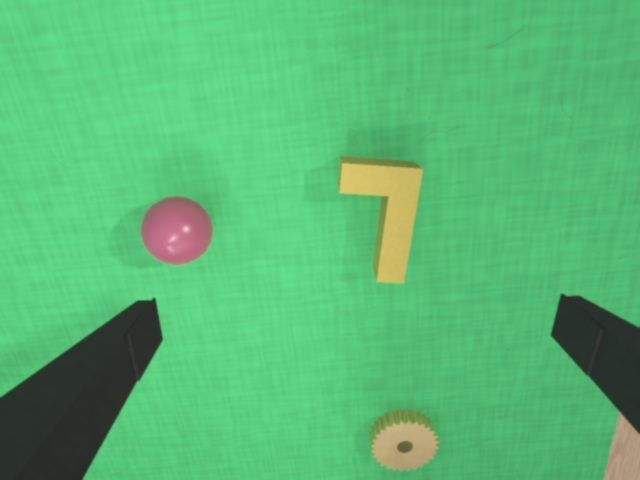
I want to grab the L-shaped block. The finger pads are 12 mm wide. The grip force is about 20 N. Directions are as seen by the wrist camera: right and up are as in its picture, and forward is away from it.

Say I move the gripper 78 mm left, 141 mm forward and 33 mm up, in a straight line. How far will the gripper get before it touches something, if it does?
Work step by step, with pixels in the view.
Path of the gripper's tip: [358, 316] to [203, 215]
Height above the table: 176 mm to 33 mm
Nothing is in the way.
Answer: All the way
